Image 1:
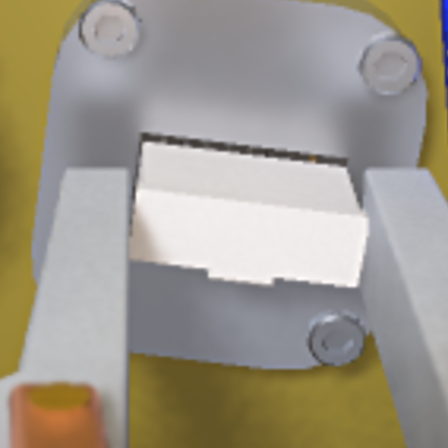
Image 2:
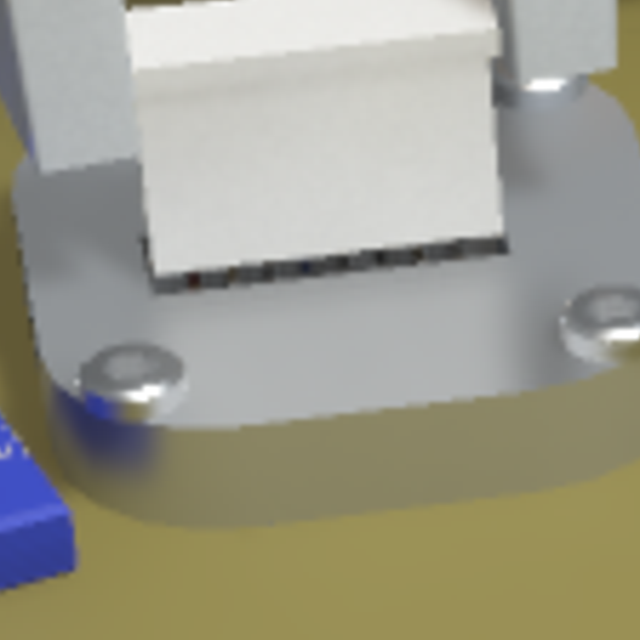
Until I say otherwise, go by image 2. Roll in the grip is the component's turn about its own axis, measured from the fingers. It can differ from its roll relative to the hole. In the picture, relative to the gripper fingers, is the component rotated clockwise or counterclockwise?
It's rotated clockwise.

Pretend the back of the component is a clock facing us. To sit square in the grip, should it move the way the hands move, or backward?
It should move backward, 8°.
